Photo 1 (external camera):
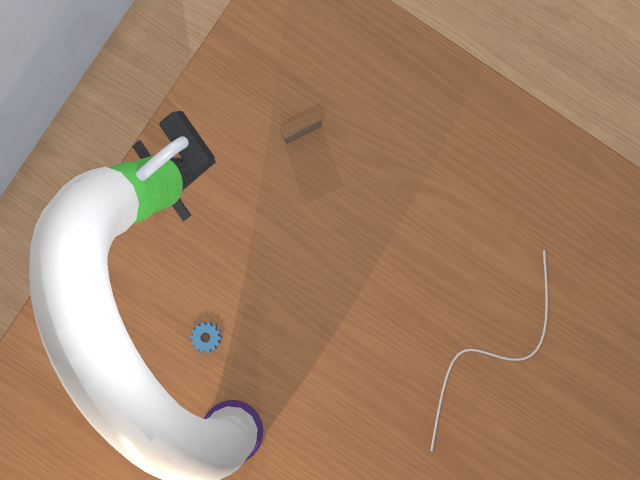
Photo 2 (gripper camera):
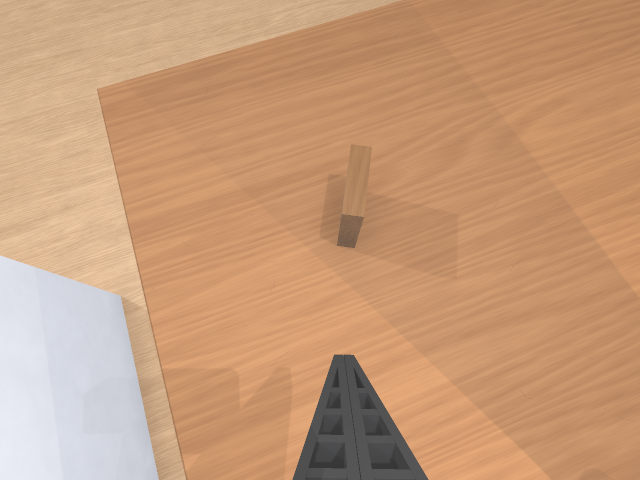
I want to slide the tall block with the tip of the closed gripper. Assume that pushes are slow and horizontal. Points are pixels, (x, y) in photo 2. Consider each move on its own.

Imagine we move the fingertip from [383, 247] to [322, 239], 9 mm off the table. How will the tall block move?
It slides, and turns clockwise by about 50° (seen from above).

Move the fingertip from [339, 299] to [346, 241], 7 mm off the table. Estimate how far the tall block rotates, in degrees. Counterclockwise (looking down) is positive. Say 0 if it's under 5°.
0

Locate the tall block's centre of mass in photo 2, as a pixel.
[353, 200]
